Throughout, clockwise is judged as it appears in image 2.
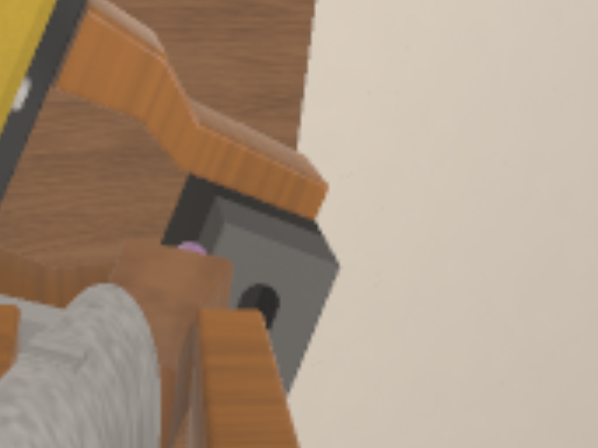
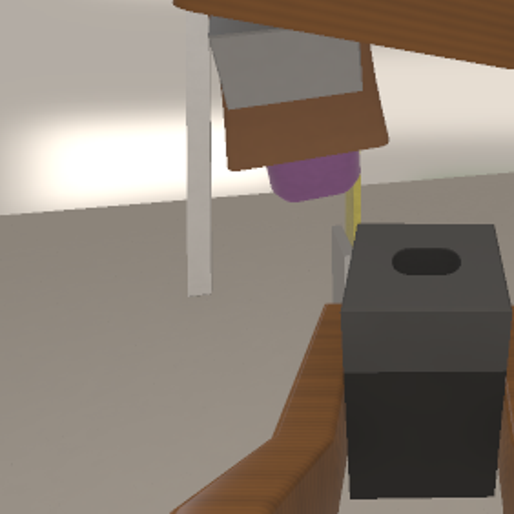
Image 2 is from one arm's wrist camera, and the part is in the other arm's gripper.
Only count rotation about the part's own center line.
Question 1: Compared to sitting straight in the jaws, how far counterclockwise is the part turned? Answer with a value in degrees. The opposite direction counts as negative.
-5
